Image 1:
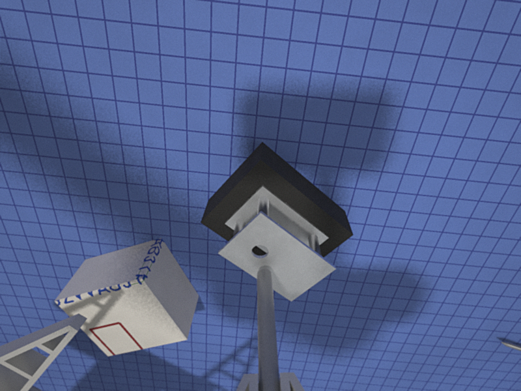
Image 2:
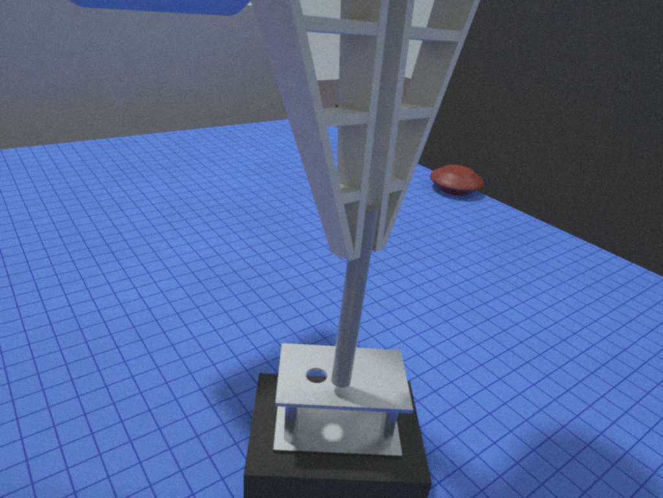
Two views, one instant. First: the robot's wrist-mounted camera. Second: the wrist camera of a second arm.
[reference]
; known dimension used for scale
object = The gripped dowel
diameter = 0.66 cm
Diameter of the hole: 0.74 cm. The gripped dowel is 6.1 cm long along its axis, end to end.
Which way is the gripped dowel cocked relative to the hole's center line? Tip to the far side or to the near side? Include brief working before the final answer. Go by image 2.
Tip at (341,380)
50 mm back along its center line: (361,243)
If it were straight, that would be at (358,248)
The difference has a component of 5.6 px to the far side
At about 1.72 px/mm, that's 5.6 / 1.72 = 3.3 mm
Its tail end leans asin(3.3 / 50) = 4° that way, so its tip points to the near side
=> near side

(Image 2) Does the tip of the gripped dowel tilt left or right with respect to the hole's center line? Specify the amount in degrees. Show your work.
Tip at (341,380)
50 mm back along its center line: (361,243)
If it were straight, that would be at (358,248)
The difference has a component of 2.6 px right
At about 3.57 px/mm, that's 2.6 / 3.57 = 0.7 mm
Its tail end leans asin(0.7 / 50) = 1° that way, so its tip points left
=> 1° left

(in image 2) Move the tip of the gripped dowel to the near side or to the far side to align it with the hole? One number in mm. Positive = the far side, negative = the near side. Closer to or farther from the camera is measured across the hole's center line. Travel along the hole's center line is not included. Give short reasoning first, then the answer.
Image 2: tip at (341,380), hole at (316,375)
Image 1: tip at (264,274), hole at (259,251)
Let g be the gap along the axis, d the offset away from image 2's camera, and s the offset to the right in image 2
s ≈ 8.3 mm
In image 2 it looks -1.0 mm out along the axis: 0.72 g + 0.69 d - 0.02 s = -1.0
In image 1 it looks 9.7 mm out along the axis: 0.65 g - 0.55 d + 0.52 s = 9.7
Solving: g = 3.9 mm, d = -5.2 mm
=> 5.2
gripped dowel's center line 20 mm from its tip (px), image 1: (265,310)
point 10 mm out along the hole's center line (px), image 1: (258,268)
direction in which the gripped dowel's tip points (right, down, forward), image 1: [-0.02, -0.48, 0.88]
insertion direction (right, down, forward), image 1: [0.04, -0.51, 0.86]
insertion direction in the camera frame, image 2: [-0.08, 0.87, 0.49]
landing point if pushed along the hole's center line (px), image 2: (339,389)
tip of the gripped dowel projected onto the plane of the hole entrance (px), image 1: (264,268)
